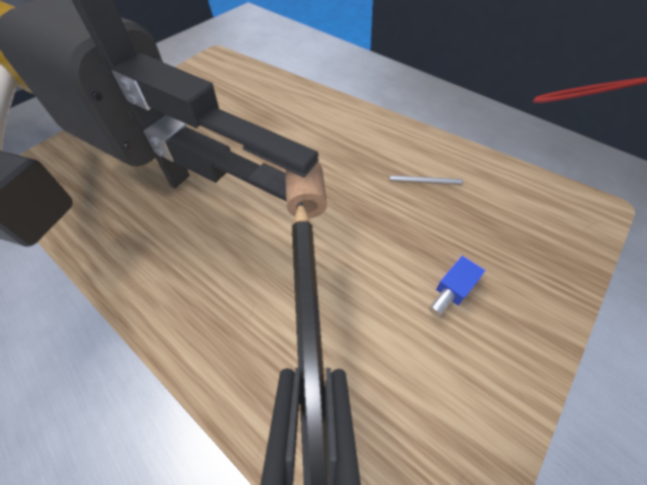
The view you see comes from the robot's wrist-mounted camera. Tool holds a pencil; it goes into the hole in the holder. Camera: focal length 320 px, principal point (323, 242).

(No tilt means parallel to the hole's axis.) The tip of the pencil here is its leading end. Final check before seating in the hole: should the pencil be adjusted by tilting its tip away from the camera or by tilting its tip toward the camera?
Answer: It should be adjusted by tilting its tip 7° away from the camera.
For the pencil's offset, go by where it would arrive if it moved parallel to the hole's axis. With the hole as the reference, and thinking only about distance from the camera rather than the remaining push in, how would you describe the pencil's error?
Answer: Closer to the camera than the target
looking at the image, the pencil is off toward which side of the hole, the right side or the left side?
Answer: the left side
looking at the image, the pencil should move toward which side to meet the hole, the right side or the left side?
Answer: the right side
